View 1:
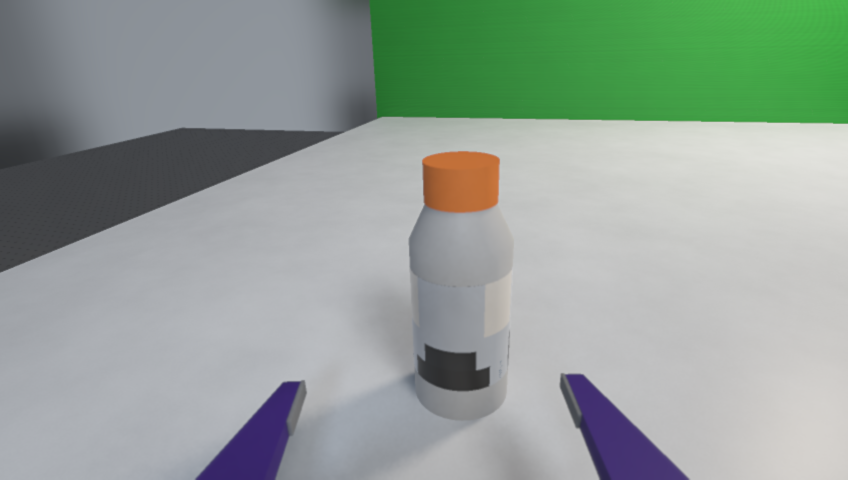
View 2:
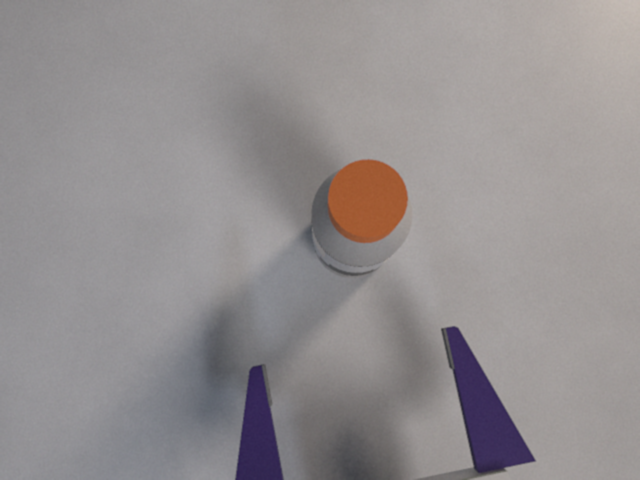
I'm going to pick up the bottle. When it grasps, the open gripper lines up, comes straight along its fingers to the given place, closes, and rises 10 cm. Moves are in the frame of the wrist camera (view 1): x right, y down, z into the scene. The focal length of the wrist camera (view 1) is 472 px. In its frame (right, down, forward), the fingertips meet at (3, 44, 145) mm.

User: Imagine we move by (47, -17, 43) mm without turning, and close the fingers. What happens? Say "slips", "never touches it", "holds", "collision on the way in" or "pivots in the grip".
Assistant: collision on the way in

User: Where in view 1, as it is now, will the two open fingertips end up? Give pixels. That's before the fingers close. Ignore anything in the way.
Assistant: (450, 309) and (647, 303)

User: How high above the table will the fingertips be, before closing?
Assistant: 44 mm

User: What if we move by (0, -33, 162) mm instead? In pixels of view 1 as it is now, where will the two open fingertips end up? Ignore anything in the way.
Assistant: (368, 258) and (488, 254)

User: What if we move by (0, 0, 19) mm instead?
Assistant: (319, 369) and (544, 363)

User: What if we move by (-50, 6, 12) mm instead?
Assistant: (164, 393) and (397, 387)

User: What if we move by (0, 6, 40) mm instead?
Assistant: (331, 369) and (530, 363)
